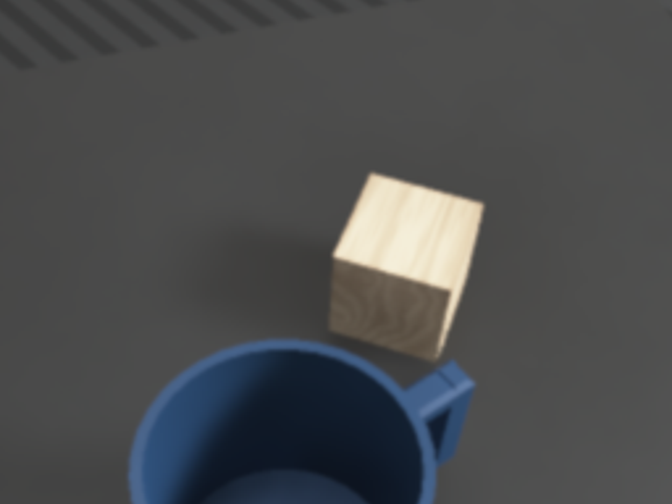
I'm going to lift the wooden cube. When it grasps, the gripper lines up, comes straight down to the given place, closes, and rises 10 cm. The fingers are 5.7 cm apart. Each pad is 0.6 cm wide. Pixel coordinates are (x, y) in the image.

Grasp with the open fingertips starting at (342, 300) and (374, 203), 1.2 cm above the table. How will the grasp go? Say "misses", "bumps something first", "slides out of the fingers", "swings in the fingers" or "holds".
bumps something first
